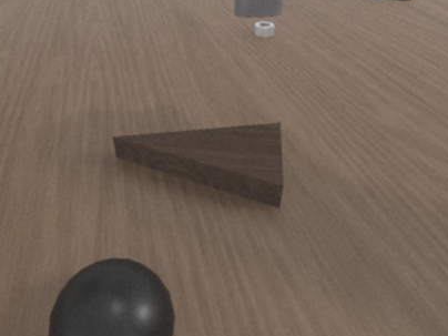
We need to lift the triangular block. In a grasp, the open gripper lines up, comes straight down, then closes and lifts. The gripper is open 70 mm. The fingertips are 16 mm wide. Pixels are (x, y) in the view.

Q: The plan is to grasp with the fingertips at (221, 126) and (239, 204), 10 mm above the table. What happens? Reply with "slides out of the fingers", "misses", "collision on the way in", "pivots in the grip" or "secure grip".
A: secure grip
